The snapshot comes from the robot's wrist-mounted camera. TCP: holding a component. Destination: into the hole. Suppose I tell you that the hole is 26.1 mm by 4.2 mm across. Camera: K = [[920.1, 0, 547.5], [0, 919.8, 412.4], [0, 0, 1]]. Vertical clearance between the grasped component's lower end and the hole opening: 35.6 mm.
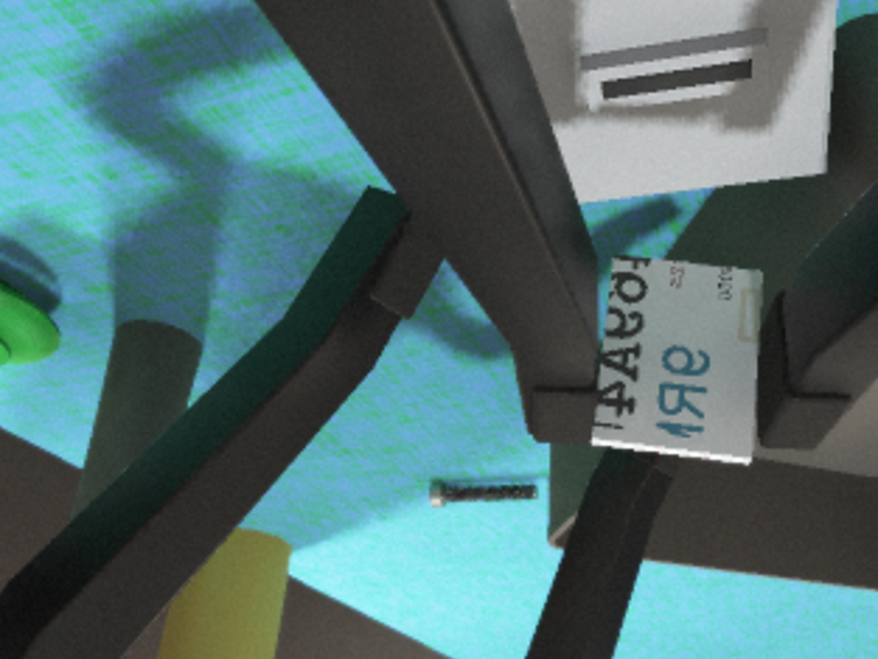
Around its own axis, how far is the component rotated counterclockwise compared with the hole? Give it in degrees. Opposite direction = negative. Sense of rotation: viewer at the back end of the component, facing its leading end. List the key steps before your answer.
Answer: Across its leading end, its midline runs from [613, 256] to [761, 274]
Matched to the hole, that would run from [614, 265] to [763, 265]
So it's rolled about 13° clockwise
Answer: -13
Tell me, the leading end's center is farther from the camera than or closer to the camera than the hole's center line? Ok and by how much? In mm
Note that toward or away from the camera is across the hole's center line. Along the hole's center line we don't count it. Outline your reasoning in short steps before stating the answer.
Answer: Leading end at [687, 265], hole at [675, 80]
Gap along the axis ≈ 35.6 mm
Pushed straight in, it lands at [679, 102]
Its miss has a component of 23.1 px farther from the camera
Scale that way ≈ 4.28 px/mm
Offset = 23.1 / 4.28 = 5.4 mm
Answer: Farther, 5.4 mm
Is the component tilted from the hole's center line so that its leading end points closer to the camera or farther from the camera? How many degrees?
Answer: Closer, 6°
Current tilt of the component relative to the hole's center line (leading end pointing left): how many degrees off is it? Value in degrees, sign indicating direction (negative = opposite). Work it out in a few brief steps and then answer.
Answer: Leading end at [687, 265]
30 mm back along its center line: [671, 439]
If it were straight, that would be at [695, 432]
The difference has a component of 24.6 px left
At about 6.77 px/mm, that's 24.6 / 6.77 = 3.6 mm
Its back end leans asin(3.6 / 30) = 7° that way, so its leading end points right
Answer: -7
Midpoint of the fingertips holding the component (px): [673, 394]
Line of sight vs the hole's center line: 44°
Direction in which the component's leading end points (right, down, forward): [0.13, -0.93, 0.34]
